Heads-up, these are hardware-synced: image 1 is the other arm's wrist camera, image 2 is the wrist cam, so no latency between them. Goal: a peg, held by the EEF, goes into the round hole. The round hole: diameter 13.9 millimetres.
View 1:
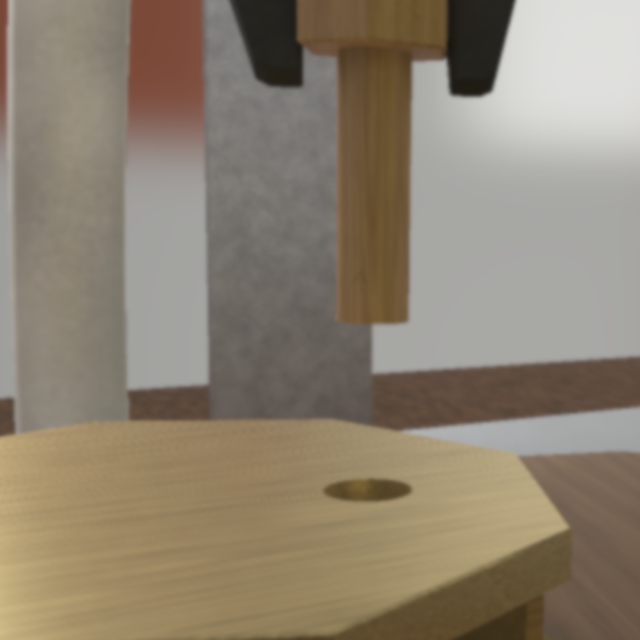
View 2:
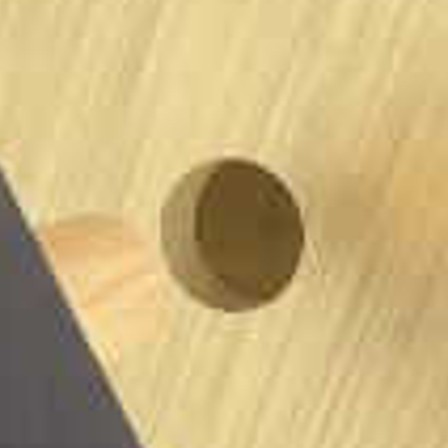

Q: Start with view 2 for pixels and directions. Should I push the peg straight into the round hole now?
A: Yes. It's lined up and straight, so push it straight in.
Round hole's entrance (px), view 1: (368, 489)
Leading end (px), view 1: (372, 320)
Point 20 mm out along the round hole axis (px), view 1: (369, 364)
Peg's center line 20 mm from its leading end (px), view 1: (373, 189)
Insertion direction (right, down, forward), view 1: [-0.03, 0.99, 0.15]
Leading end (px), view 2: (96, 286)
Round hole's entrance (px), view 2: (230, 235)
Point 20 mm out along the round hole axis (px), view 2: (133, 263)
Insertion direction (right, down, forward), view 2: [0.40, -0.16, 0.90]
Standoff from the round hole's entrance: 2.67 cm
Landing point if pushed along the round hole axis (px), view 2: (231, 245)
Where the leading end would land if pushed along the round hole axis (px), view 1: (371, 488)
